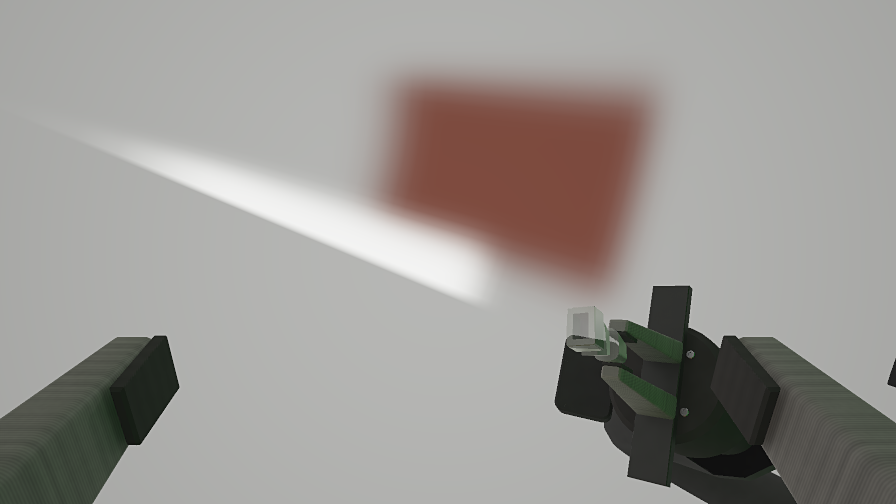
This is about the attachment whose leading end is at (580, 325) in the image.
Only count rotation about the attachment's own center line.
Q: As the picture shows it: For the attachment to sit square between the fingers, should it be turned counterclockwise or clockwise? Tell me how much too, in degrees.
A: clockwise, 9°

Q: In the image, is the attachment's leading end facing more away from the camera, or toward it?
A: toward

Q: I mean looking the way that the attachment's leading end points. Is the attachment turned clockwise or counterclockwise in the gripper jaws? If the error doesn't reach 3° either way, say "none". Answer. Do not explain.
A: clockwise
